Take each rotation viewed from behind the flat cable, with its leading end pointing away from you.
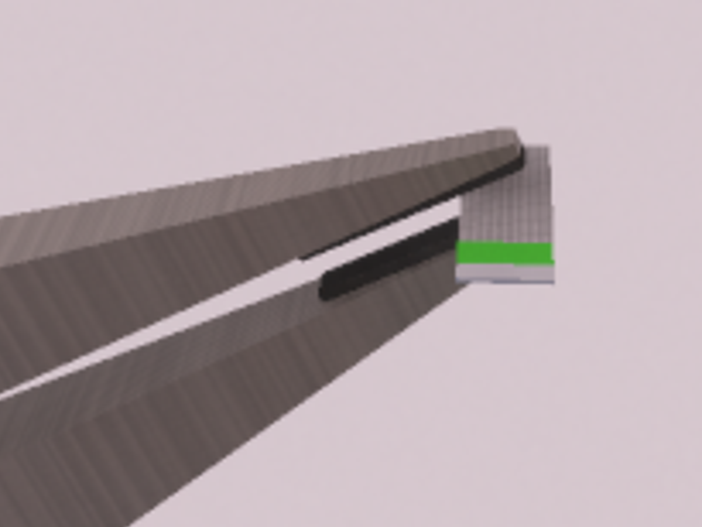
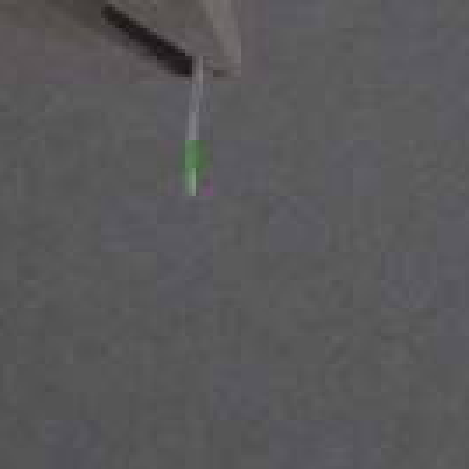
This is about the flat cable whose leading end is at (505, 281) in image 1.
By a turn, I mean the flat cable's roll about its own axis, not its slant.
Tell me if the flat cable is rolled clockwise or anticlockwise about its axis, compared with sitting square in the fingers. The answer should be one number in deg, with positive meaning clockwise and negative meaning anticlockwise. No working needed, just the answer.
-27
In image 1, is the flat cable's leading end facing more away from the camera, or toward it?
toward
